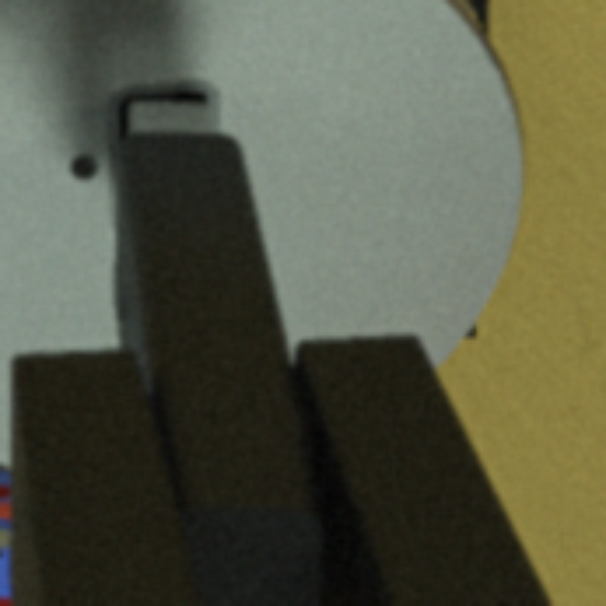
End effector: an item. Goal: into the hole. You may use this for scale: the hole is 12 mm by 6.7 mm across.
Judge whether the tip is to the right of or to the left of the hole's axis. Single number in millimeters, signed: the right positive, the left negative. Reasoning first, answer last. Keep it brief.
Tip at [167, 166], hole at [164, 159]
Gap along the axis ≈ 0.8 mm
Pushed straight in, it lands at [164, 159]
Its miss has a component of 0.0 px to the left
Scale that way ≈ 13.3 px/mm
Offset = 0.0 / 13.3 = 0.0 mm
Answer: 0.0
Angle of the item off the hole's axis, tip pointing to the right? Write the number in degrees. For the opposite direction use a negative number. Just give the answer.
5
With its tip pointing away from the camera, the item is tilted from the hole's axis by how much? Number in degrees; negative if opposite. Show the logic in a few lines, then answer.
If it were straight, the item would be seen about 41° from end-on
It's seen about 36° from end-on
Its tail end leans 41 - 36 = 5° nearer to the camera, so its tip points further from the camera
Answer: 5
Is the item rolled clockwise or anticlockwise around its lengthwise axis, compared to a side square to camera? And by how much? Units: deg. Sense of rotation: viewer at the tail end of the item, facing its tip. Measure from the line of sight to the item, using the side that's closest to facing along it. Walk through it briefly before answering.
Across its tip, its midline runs from [126, 165] to [207, 167]
Square to the camera, that would run from [127, 171] to [207, 161]
So it's rolled about 10° clockwise
Answer: Clockwise, 10°
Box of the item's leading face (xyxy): [125, 99, 209, 232]
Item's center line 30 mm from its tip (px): [220, 470]
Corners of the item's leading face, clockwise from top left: [127, 99], [209, 101], [205, 232], [125, 230]
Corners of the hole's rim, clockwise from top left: [118, 96], [208, 88], [209, 220], [121, 227]
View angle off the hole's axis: 41°
